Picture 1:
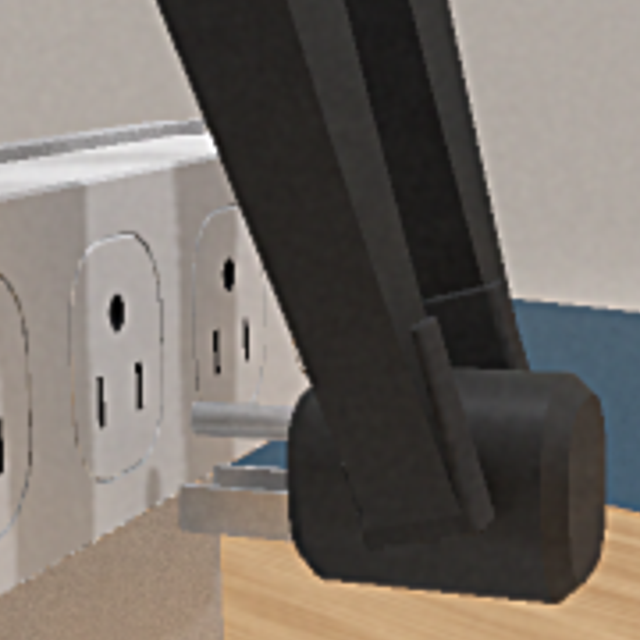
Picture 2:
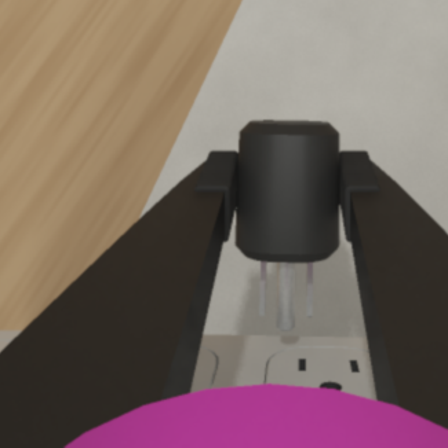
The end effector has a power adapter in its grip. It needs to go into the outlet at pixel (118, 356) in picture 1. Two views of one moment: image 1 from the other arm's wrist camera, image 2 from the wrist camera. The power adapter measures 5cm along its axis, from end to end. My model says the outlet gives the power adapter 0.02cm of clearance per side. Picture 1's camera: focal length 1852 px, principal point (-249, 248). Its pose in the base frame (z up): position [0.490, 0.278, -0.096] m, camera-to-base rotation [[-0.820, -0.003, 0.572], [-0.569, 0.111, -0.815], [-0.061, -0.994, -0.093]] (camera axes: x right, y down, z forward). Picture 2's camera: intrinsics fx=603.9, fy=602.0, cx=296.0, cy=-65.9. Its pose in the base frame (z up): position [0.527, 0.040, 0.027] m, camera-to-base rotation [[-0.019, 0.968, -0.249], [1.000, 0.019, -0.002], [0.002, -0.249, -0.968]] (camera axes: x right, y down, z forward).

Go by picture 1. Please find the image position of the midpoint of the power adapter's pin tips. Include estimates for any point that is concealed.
(196, 460)
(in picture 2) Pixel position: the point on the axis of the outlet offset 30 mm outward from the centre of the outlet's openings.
(329, 236)
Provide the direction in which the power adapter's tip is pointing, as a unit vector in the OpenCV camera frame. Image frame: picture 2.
[-0.02, 0.97, -0.25]
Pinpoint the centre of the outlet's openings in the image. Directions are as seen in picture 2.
(329, 375)
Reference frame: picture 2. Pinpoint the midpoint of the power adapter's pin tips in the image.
(285, 320)
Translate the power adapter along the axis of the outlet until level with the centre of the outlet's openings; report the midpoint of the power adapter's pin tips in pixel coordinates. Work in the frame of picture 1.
(154, 457)
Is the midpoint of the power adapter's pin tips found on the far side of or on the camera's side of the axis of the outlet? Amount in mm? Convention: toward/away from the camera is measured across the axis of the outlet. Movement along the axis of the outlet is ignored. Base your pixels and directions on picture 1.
Far side, 14 mm
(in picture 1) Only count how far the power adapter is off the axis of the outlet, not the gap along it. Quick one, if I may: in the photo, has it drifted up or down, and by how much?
Down, 13 mm
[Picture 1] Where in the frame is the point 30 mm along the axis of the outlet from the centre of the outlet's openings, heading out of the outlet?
(343, 364)
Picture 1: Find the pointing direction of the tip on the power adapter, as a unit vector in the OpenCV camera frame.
[-0.82, 0.00, 0.57]
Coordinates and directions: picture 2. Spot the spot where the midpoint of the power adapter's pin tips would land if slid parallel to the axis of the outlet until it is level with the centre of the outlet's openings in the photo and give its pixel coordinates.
(285, 346)
